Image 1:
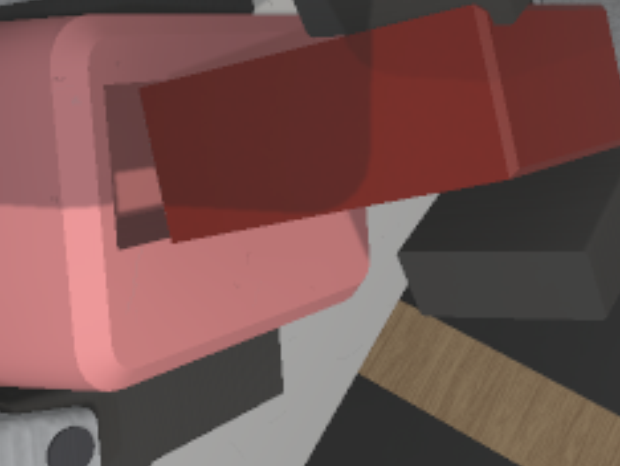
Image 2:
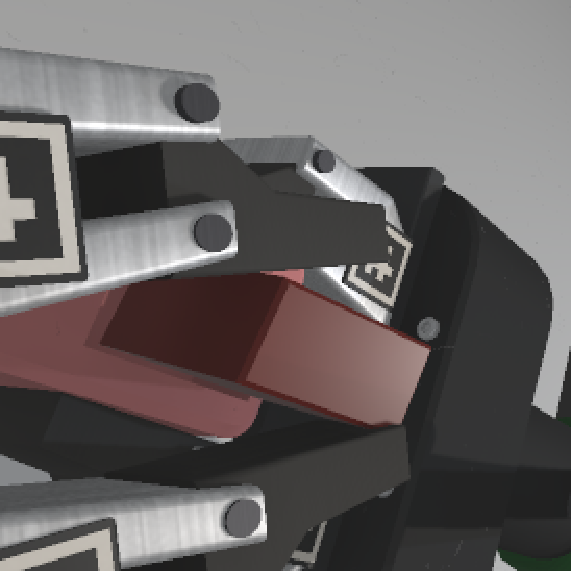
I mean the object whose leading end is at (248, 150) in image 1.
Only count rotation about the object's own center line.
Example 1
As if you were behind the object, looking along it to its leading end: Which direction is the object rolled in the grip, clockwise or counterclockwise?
clockwise

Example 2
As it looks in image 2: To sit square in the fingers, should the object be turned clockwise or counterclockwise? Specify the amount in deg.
counterclockwise, 28 degrees

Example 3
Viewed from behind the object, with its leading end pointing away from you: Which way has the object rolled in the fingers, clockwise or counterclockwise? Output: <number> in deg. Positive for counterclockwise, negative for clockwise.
-28
